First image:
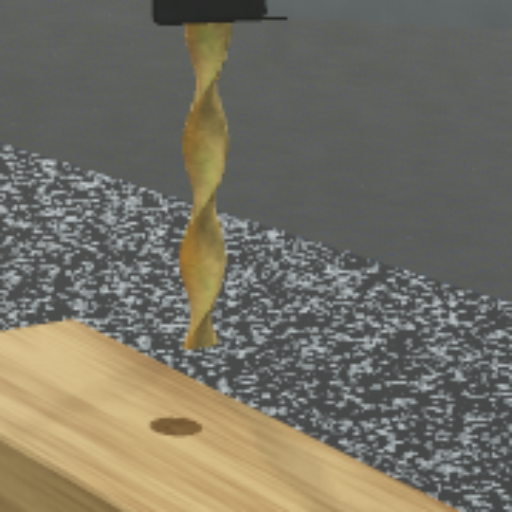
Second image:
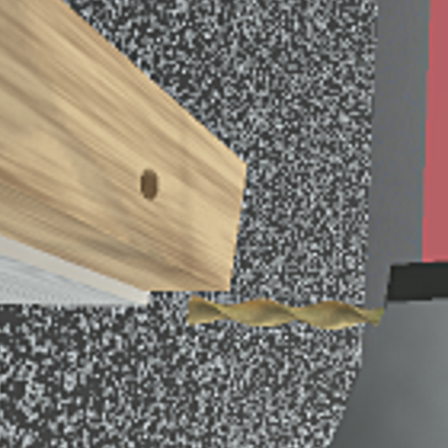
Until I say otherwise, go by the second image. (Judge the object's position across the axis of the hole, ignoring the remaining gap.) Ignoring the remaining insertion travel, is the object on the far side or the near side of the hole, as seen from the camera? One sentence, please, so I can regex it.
It is on the far side.
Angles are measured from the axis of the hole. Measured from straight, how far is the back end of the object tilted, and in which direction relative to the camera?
3.2°, away from the camera
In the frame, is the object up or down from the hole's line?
It's down from the line in the frame.
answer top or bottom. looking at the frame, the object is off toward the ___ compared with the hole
bottom
